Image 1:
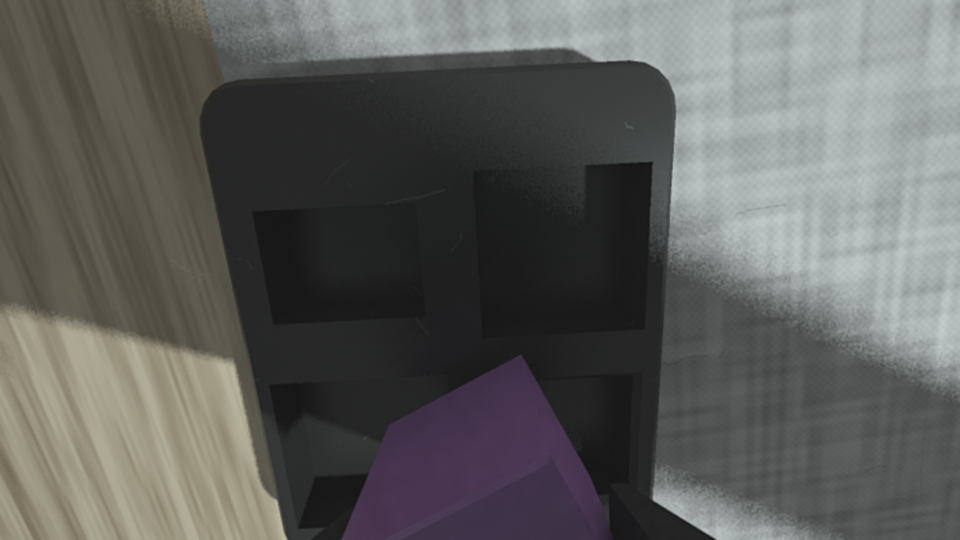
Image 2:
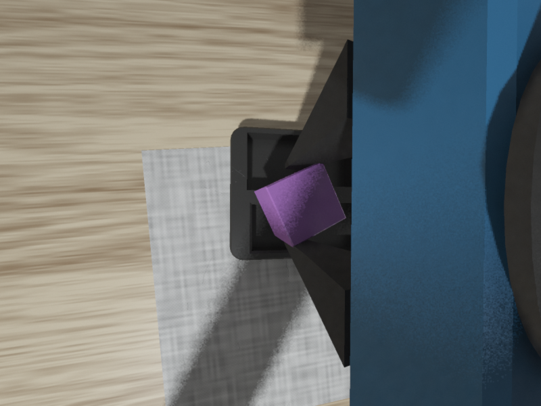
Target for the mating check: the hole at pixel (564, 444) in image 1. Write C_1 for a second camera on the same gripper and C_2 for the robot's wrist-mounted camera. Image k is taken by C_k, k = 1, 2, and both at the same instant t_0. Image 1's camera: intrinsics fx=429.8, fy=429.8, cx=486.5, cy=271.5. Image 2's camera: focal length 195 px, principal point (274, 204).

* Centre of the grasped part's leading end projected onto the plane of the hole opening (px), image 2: (283, 203)
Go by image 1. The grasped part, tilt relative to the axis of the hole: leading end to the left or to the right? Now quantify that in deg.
1 degree left
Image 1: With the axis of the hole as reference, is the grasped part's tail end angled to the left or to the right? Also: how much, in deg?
1 degree right
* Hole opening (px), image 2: (275, 227)
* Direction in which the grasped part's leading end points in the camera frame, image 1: [-0.02, -0.15, 0.99]
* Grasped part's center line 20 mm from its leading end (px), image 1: (493, 497)
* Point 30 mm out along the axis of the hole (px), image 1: (588, 526)
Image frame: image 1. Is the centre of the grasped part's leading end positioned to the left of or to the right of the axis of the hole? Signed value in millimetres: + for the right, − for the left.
-21
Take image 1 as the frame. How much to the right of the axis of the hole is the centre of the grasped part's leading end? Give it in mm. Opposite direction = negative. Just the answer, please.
-21
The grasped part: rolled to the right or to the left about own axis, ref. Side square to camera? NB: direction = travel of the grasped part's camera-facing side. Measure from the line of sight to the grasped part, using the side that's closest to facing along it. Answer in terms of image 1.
Left
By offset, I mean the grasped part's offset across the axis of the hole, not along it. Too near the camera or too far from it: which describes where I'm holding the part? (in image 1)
Too near the camera.
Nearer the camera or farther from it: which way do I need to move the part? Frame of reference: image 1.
Farther from it.
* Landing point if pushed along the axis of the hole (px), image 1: (489, 427)
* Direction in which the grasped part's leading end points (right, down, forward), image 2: [-0.24, -0.01, 0.97]
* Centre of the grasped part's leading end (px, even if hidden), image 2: (285, 203)
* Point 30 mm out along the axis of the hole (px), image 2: (280, 232)
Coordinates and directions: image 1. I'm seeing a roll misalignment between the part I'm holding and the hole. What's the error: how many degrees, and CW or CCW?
26° CCW
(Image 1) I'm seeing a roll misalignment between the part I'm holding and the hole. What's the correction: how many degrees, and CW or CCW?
26° CW
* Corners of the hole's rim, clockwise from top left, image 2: (252, 204), (297, 204), (297, 250), (251, 251)
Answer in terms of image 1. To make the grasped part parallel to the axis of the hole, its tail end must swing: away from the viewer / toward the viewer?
Away
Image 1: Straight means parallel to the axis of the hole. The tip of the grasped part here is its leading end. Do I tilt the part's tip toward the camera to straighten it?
Yes.
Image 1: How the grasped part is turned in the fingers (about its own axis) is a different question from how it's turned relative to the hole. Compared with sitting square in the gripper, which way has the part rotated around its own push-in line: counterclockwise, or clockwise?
It has rotated counterclockwise, by 26 degrees.
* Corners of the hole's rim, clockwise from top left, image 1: (492, 386), (635, 379), (630, 498), (498, 505)
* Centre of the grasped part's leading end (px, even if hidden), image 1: (490, 449)
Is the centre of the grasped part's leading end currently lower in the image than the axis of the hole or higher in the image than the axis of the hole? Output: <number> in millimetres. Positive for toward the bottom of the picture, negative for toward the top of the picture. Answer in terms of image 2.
-22
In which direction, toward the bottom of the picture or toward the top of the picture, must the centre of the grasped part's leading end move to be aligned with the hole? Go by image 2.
Down
